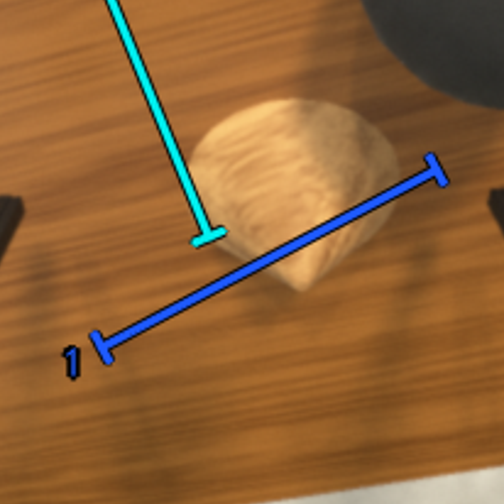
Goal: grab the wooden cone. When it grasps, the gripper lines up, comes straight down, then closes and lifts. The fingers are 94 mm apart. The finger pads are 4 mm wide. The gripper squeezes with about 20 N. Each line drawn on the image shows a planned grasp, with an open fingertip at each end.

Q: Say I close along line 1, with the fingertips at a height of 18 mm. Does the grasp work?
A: No.
